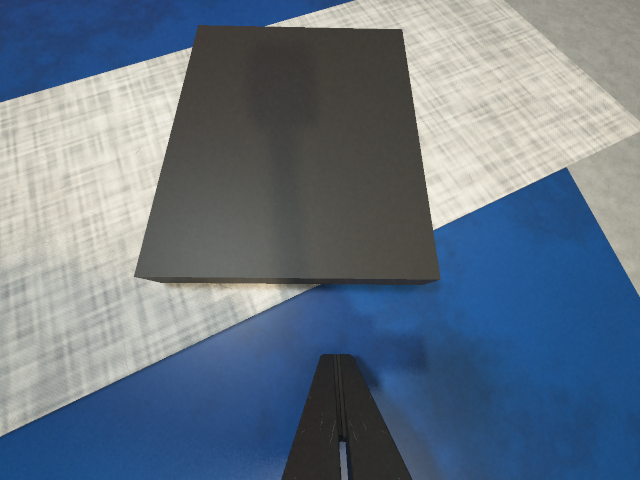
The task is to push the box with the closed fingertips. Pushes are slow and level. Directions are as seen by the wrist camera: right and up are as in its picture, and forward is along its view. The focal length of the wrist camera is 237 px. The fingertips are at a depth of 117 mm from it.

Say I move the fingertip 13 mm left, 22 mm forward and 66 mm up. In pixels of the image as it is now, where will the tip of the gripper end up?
(311, 226)

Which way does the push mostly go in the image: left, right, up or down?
up

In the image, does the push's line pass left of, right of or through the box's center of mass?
Through it

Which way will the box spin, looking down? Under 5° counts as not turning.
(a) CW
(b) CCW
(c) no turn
c

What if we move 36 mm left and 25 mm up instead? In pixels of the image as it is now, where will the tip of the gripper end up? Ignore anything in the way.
(264, 306)

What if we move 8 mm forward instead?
(335, 349)

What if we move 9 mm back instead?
(337, 366)
